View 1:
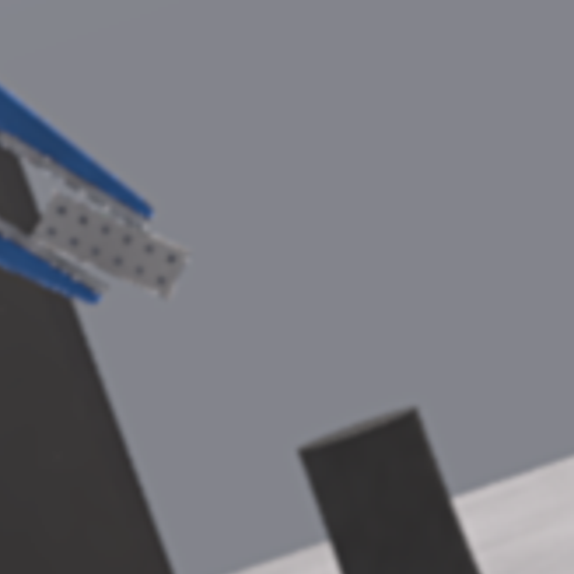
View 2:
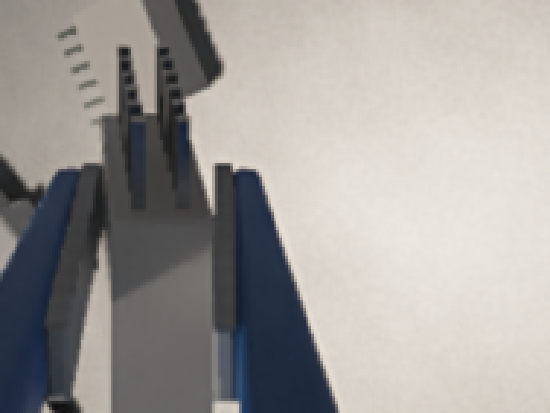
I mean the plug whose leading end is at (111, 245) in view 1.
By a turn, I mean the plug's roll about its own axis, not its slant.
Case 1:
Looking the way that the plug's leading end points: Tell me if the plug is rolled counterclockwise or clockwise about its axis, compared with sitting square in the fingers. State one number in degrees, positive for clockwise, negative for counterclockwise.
+8
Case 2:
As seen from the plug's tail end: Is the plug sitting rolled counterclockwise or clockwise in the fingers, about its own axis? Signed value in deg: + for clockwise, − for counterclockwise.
+8
